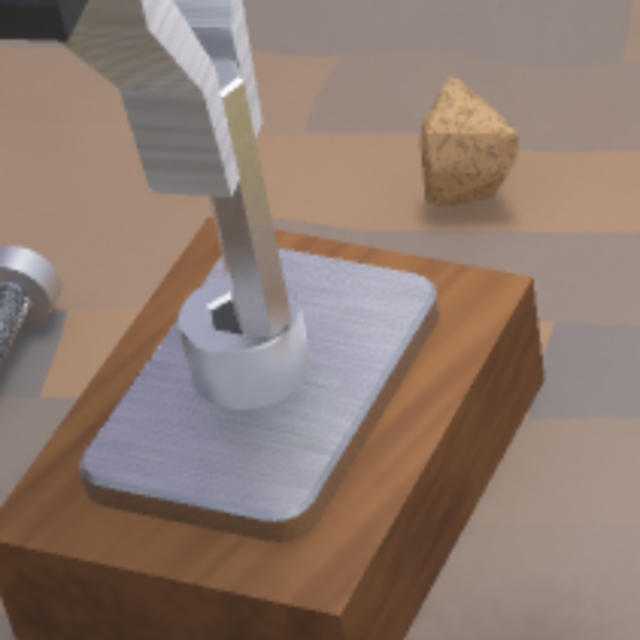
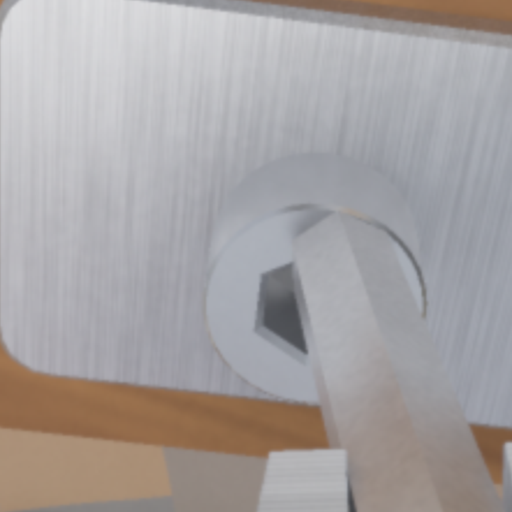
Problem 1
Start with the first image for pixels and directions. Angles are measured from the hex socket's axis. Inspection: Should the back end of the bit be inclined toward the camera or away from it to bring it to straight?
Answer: The back end should be inclined 7° away from the camera.
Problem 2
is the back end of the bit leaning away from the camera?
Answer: no
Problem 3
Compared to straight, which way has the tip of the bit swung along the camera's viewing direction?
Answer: Away from the camera
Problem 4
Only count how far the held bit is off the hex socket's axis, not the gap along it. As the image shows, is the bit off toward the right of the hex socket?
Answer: Yes
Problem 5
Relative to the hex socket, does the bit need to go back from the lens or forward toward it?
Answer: Back from the lens, 4.3 mm.
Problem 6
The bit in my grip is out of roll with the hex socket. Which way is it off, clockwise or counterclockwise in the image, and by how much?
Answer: Counterclockwise, by 11°.
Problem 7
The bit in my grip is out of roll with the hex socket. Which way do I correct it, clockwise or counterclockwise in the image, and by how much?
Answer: Clockwise, by 11°.
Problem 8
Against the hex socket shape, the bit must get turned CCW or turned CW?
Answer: CW
